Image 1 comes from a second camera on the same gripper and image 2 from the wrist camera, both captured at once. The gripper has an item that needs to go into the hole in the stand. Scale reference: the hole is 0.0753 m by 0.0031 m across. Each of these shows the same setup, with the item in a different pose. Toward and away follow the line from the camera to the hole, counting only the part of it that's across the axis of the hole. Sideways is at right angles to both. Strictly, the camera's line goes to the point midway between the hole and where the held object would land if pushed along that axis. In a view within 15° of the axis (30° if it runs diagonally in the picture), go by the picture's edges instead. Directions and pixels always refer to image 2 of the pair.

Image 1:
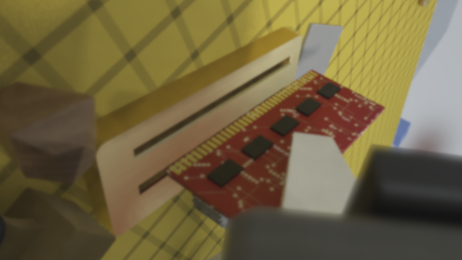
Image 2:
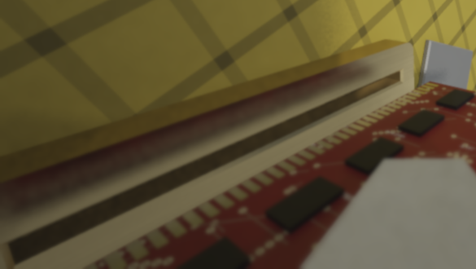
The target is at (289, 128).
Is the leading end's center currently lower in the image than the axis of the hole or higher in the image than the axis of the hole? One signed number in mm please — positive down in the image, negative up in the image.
0.0
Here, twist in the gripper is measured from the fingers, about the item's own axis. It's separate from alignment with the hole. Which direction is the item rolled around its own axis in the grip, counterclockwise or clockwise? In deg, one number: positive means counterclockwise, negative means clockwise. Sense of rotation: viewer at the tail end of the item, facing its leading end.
0.0
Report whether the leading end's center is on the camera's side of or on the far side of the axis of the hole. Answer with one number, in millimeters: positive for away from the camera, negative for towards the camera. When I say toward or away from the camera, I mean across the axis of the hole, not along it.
0.0
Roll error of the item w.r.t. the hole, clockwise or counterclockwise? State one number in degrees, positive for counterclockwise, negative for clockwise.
0.0
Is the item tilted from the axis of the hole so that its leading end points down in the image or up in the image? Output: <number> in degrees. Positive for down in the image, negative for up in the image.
0.0
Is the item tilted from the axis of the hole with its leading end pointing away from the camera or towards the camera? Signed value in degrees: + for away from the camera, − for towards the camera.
0.0

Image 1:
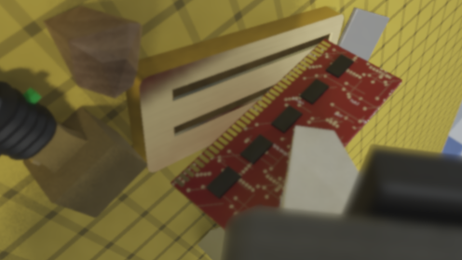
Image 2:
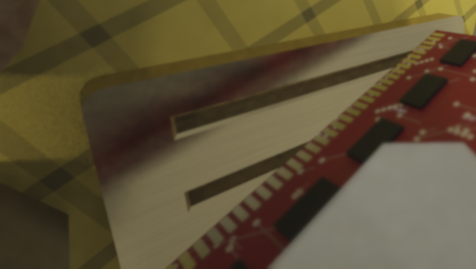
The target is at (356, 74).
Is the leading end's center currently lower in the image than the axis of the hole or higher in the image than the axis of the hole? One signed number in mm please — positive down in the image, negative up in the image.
12.7
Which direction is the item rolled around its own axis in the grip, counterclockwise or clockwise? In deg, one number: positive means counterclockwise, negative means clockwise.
19.8
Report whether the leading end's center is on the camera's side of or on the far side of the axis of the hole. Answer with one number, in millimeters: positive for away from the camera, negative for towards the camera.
-10.8
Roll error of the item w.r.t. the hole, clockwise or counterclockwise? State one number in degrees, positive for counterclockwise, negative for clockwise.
19.8
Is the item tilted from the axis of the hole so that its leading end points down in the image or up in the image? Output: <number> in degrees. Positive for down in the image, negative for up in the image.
3.5
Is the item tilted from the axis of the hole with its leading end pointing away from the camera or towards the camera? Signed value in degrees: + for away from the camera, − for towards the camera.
-4.2
